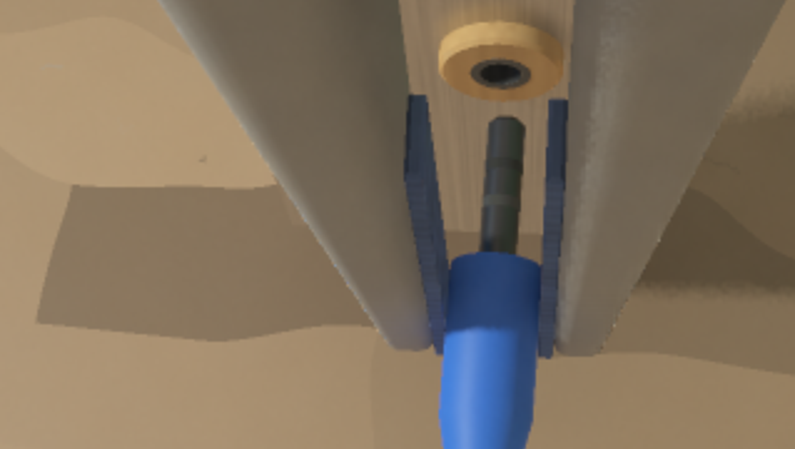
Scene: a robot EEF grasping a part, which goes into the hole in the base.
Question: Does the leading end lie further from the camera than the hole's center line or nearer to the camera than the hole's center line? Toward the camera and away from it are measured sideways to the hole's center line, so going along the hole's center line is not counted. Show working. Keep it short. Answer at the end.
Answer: Leading end at [507, 121], hole at [500, 74]
Gap along the axis ≈ 5.6 mm
Pushed straight in, it lands at [509, 65]
Its miss has a component of 9.4 px nearer to the camera
Scale that way ≈ 5.3 px/mm
Offset = 9.4 / 5.3 = 1.8 mm
Answer: Nearer

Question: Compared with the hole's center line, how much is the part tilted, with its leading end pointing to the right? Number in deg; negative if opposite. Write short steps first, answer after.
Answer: Leading end at [507, 121]
30 mm back along its center line: [484, 440]
If it were straight, that would be at [495, 437]
The difference has a component of 10.8 px to the left
At about 11.3 px/mm, that's 10.8 / 11.3 = 1.0 mm
Its tail end leans asin(1.0 / 30) = 2° that way, so its leading end points to the right
Answer: 2

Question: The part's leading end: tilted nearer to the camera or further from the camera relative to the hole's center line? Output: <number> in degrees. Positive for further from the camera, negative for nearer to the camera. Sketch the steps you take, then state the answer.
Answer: If it were straight, the part would be seen about 64° from end-on
It's seen about 66° from end-on
Its tail end leans 66 - 64 = 2° further from the camera, so its leading end points nearer to the camera
Answer: -2
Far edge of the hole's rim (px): [500, 84]
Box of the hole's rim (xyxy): [479, 63, 521, 84]
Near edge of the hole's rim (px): [501, 63]
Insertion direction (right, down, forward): [0.03, -0.98, 0.19]
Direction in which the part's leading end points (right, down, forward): [0.07, -0.99, 0.15]
